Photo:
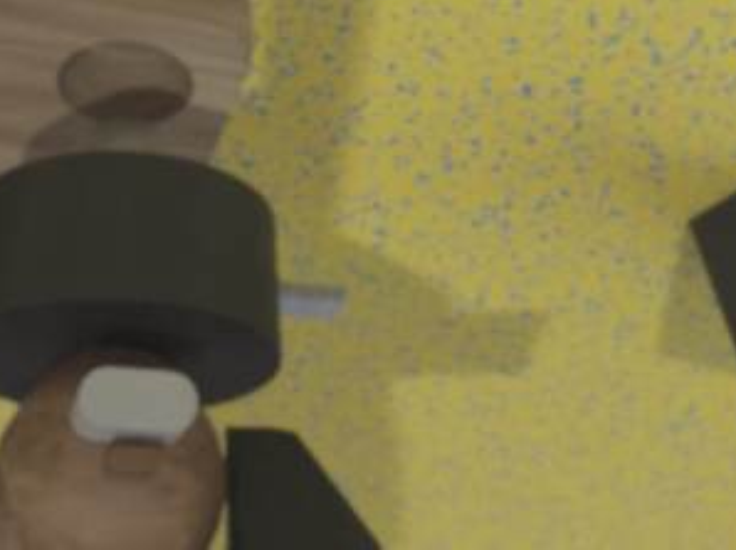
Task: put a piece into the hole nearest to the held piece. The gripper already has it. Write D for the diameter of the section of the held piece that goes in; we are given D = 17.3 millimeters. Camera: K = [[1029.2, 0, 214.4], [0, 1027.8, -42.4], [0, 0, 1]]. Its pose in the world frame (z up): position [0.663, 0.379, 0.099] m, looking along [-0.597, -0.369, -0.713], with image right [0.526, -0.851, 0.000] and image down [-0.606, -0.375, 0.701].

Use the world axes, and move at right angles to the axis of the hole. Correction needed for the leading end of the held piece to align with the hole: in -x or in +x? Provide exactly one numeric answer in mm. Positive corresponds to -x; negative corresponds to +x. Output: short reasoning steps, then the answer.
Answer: Move right ≈ -0.8 mm, along [0.43, -0.90, 0.00]
Move away from the camera ≈ -2.8 mm, along [-0.90, -0.43, 0.00]
x: -0.8 × 0.43 + -2.8 × -0.9 = 2.2 mm
So: -2.2

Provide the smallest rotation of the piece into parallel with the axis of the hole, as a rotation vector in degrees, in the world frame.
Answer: [-3, 4, 0]

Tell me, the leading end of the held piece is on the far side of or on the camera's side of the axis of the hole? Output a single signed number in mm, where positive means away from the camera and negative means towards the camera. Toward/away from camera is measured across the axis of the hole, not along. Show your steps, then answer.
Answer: Tip at (127, 142), hole at (125, 85)
Gap along the axis ≈ 7.2 mm
Pushed straight in, it lands at (130, 98)
Its miss has a component of 13.1 px away from the camera
Scale that way ≈ 4.6 px/mm
Offset = 13.1 / 4.6 = 2.8 mm
So: +2.8

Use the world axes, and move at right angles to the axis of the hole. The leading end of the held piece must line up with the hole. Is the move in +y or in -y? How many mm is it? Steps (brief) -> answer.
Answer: Move right ≈ -0.8 mm, along [0.43, -0.90, 0.00]
Move away from the camera ≈ -2.8 mm, along [-0.90, -0.43, 0.00]
y: -0.8 × -0.9 + -2.8 × -0.43 = 1.9 mm
So: +y, 1.9 mm

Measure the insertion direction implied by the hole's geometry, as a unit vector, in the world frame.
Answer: [0.00, 0.00, -1.00]

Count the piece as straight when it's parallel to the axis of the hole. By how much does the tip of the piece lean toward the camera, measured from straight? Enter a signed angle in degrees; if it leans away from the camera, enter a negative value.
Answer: 5°

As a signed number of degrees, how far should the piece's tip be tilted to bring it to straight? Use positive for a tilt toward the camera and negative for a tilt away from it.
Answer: -5°

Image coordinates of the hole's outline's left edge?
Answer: (56, 80)

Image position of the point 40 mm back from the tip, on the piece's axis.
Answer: (108, 475)

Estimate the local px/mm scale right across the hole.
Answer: 7.5

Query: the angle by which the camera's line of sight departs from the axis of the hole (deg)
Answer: 52°

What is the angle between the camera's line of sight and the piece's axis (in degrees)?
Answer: 60°
